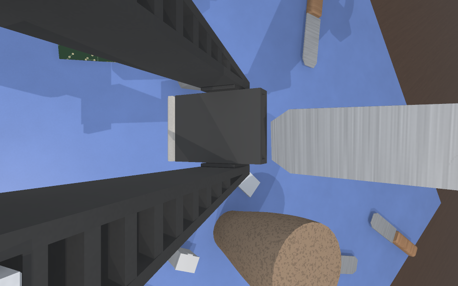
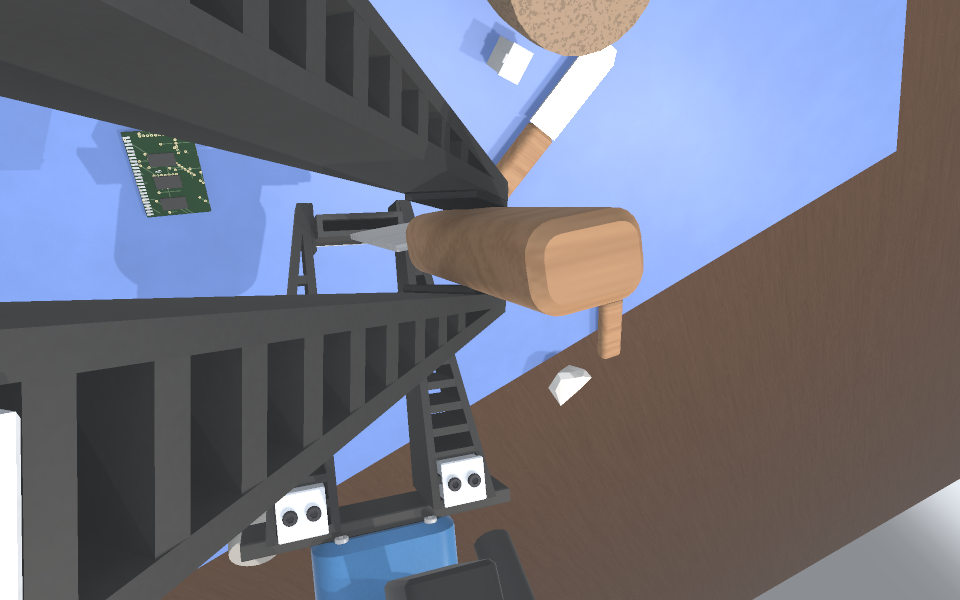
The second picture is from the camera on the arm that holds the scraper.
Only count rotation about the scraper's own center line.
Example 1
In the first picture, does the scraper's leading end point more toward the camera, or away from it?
away

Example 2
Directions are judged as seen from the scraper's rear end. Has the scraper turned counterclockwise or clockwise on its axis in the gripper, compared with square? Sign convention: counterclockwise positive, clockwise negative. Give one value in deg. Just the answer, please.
+13.4

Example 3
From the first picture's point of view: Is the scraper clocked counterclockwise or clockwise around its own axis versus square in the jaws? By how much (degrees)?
counterclockwise, 13.4°

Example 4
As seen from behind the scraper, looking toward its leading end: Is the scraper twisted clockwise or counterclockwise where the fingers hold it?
counterclockwise
